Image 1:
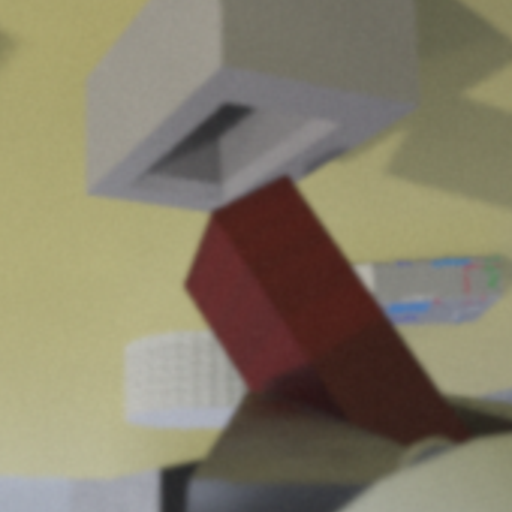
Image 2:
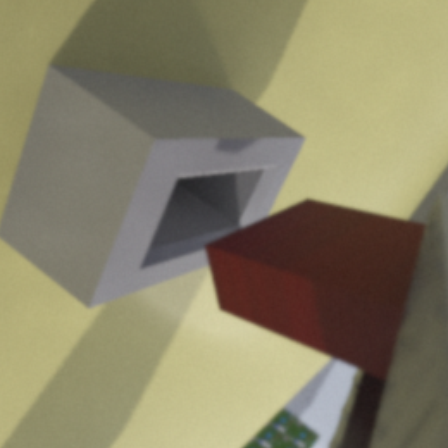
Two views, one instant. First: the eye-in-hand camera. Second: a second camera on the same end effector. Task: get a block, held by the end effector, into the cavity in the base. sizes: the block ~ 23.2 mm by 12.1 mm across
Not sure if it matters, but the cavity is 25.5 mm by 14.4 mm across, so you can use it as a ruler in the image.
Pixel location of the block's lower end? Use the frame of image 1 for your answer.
[229, 232]

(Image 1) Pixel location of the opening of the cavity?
[225, 158]

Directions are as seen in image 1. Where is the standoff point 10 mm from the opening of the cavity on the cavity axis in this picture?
[226, 221]

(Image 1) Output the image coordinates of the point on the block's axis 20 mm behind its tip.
[304, 344]

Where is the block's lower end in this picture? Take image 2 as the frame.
[264, 249]

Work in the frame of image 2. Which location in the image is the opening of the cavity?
[218, 211]

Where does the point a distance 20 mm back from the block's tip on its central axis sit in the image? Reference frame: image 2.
[350, 276]

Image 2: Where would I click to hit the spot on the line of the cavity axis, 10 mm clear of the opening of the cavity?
[260, 240]

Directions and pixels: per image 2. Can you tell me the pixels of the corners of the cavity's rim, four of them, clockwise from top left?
[183, 184], [272, 173], [244, 230], [152, 257]

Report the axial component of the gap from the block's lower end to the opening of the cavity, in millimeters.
12

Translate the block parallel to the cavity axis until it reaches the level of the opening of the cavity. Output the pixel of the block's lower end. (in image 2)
[213, 213]

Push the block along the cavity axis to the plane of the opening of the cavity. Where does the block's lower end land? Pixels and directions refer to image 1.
[227, 154]

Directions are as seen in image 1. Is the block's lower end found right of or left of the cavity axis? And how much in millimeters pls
0 mm

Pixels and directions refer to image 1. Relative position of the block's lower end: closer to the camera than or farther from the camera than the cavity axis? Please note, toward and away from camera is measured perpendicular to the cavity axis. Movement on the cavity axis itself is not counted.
closer

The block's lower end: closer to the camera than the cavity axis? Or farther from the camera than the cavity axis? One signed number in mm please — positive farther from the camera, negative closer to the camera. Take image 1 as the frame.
-1

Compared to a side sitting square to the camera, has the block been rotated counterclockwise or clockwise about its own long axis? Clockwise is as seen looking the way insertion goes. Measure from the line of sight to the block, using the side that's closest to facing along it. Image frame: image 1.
clockwise

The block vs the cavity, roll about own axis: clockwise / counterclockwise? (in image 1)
counterclockwise

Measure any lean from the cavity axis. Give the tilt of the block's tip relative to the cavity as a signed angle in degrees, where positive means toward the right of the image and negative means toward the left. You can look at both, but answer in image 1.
-29°

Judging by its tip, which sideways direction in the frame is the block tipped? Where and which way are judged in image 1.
Left
